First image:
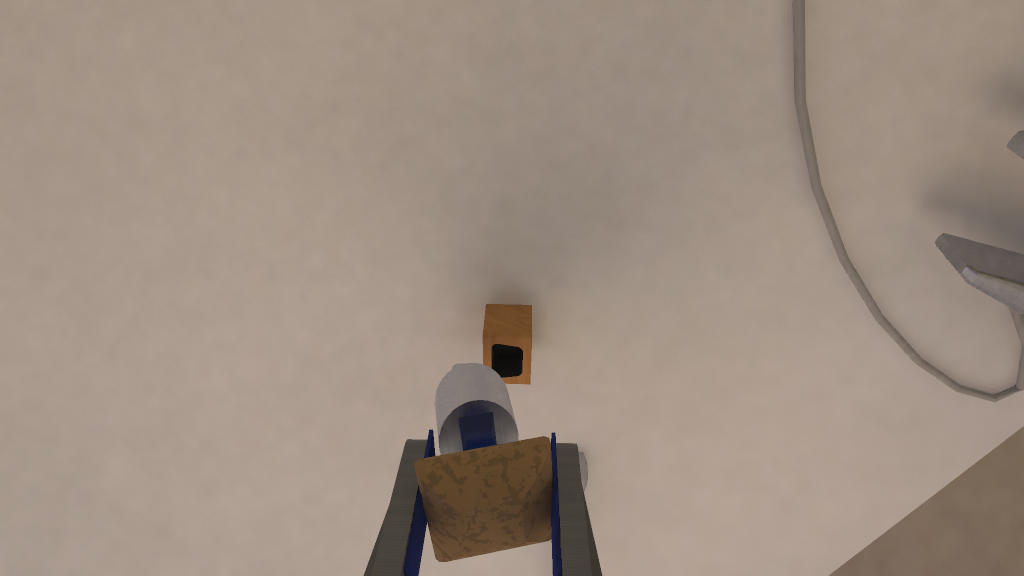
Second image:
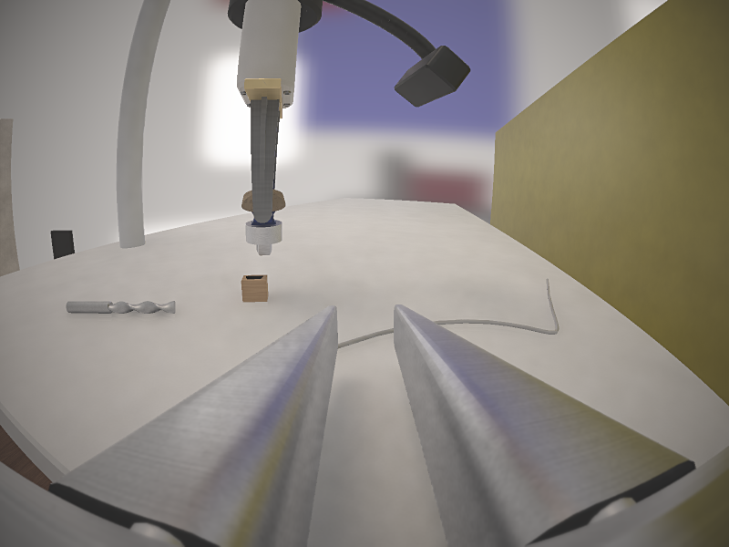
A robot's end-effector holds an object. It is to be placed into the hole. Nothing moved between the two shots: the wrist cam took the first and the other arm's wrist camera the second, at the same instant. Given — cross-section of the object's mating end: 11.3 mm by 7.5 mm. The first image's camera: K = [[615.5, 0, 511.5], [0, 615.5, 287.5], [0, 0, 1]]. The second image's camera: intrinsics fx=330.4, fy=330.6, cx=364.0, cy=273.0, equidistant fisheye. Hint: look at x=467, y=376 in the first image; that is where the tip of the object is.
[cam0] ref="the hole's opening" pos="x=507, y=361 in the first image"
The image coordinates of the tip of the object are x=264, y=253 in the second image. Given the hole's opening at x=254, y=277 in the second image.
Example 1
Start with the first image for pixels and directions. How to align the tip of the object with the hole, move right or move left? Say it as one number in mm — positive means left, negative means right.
-10.4
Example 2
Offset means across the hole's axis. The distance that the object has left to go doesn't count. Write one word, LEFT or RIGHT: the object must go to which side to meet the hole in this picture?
RIGHT
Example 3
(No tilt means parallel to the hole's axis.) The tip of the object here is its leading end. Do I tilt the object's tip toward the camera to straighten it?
Yes.
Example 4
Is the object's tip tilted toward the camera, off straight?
No.
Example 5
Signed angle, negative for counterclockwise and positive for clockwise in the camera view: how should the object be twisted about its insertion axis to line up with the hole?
5°
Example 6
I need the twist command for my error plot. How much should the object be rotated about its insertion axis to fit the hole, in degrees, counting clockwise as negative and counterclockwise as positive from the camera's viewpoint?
-5°
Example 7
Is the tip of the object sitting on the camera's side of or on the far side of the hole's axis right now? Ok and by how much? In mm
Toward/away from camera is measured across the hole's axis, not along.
camera's side, 6.5 mm
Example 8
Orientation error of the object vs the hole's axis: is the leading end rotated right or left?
left
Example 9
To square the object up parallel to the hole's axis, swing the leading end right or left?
right
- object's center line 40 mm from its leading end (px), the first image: x=490, y=502
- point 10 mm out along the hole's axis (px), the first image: x=505, y=385
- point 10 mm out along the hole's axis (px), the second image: x=253, y=263
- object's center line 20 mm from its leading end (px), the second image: x=263, y=227
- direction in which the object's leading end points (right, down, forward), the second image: [-0.09, 0.89, 0.44]
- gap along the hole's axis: 14.9 mm
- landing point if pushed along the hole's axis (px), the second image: x=265, y=273
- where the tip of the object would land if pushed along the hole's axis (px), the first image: x=472, y=340
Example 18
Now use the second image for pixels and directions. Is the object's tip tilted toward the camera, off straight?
No.
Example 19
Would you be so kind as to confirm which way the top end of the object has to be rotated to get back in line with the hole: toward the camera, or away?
Away
